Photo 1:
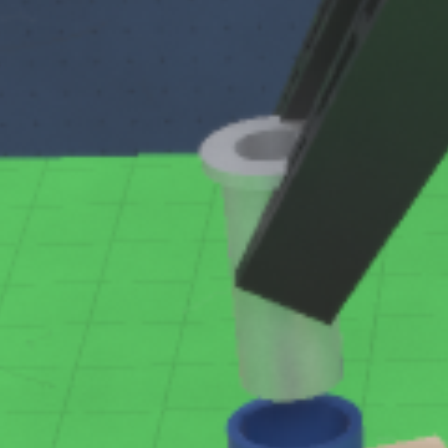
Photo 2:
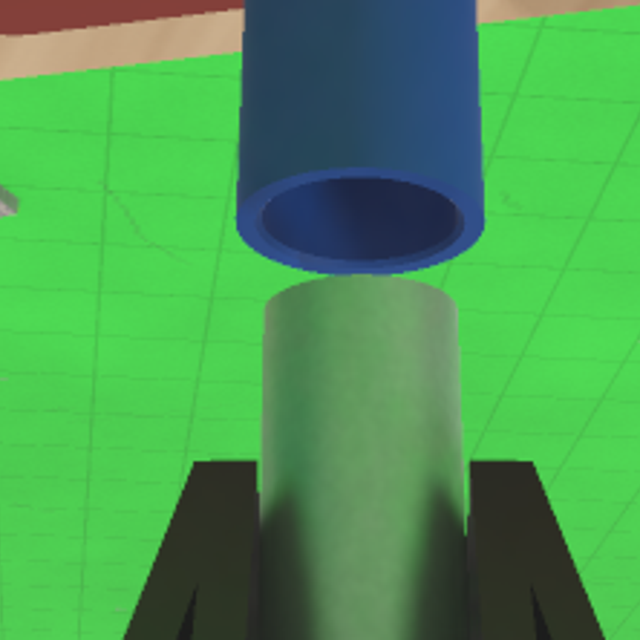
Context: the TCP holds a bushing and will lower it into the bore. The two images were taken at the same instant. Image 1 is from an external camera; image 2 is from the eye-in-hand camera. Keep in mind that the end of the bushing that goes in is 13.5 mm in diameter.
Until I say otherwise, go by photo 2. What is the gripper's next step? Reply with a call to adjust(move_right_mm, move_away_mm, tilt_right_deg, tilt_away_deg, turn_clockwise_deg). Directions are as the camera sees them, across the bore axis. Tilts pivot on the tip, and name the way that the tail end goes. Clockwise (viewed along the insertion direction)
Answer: adjust(0.0, 0.0, -1, -1, 0)
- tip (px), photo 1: [292, 376]
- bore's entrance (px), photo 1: [294, 422]
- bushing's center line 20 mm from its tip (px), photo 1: [279, 237]
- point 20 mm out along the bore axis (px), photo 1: [286, 283]
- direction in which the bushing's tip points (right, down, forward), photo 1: [0.05, 0.94, 0.35]
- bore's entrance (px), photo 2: [360, 224]
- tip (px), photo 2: [360, 312]
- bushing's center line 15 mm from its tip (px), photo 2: [362, 532]
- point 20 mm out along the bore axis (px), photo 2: [360, 505]
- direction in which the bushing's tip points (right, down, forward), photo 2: [-0.01, -0.82, 0.57]
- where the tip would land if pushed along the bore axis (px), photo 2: [360, 224]
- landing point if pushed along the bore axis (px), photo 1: [294, 422]
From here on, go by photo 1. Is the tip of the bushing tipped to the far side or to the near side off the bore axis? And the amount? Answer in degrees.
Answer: 0.6 degrees to the far side
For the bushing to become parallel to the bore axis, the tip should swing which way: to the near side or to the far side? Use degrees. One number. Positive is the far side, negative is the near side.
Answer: -0.6
